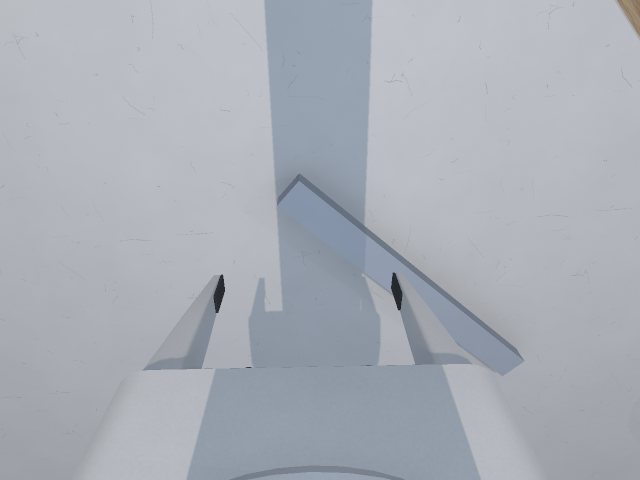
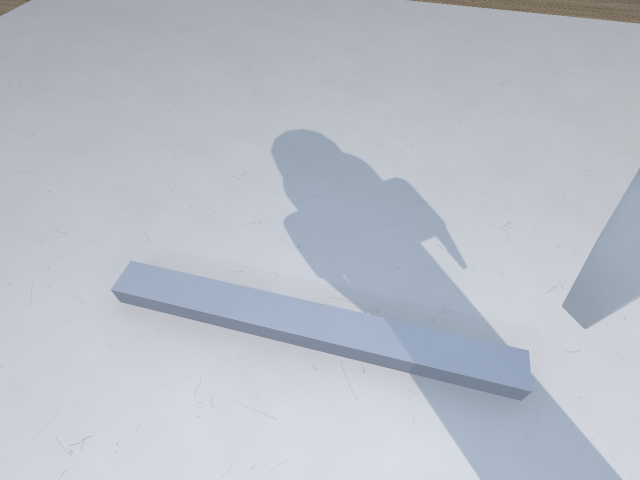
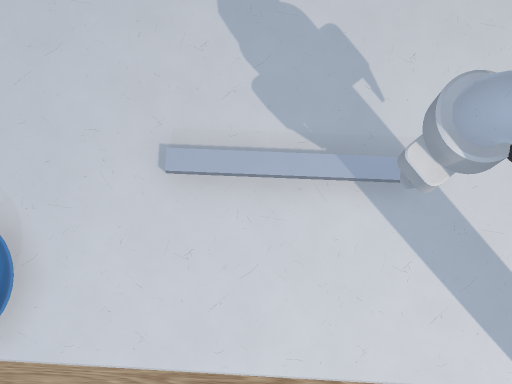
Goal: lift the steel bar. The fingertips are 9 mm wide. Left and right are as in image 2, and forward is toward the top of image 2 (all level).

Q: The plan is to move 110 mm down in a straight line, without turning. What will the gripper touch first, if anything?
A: Nothing
